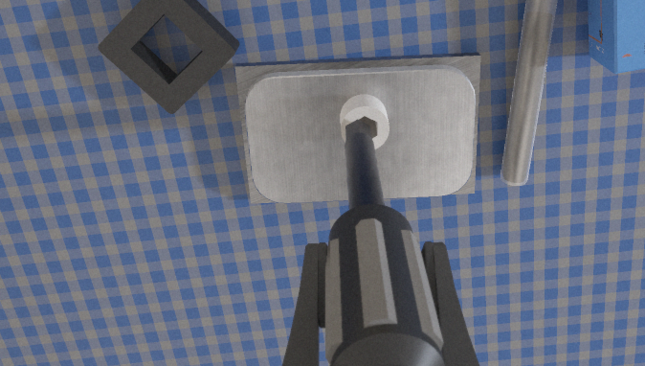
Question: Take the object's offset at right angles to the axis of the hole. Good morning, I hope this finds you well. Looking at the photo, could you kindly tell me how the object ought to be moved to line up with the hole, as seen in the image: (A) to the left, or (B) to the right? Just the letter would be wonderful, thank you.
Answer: B
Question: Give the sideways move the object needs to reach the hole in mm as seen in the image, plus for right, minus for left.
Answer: +2 mm
